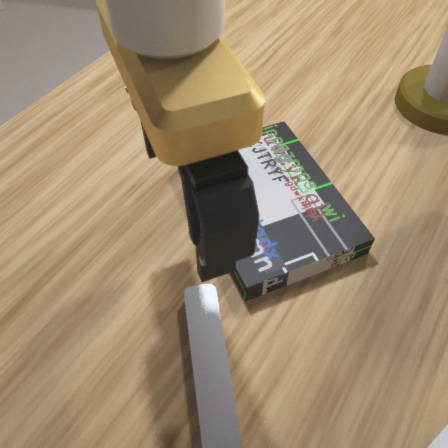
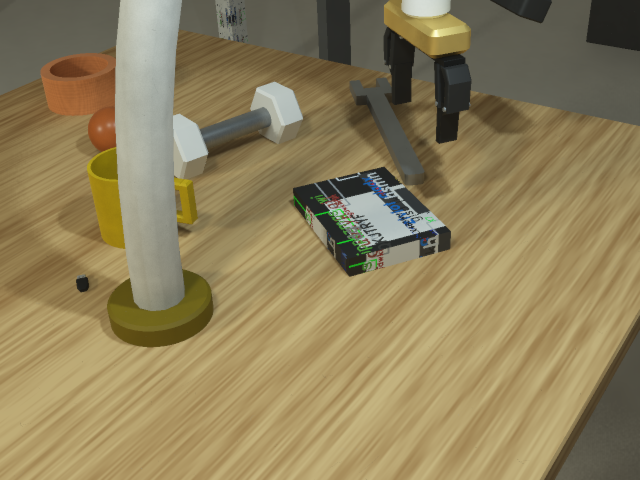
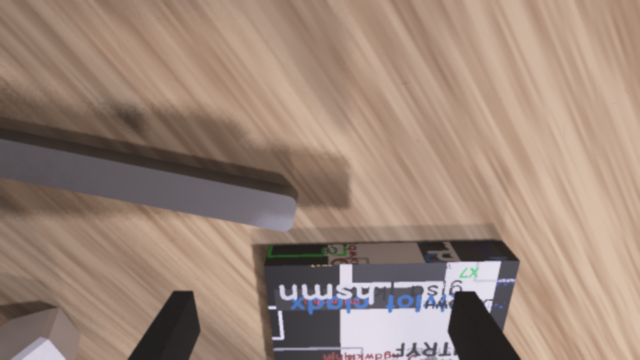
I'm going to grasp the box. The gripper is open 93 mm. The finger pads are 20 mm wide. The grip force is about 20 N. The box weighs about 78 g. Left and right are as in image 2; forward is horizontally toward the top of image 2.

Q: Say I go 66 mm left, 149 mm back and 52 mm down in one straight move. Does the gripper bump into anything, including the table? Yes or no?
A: No
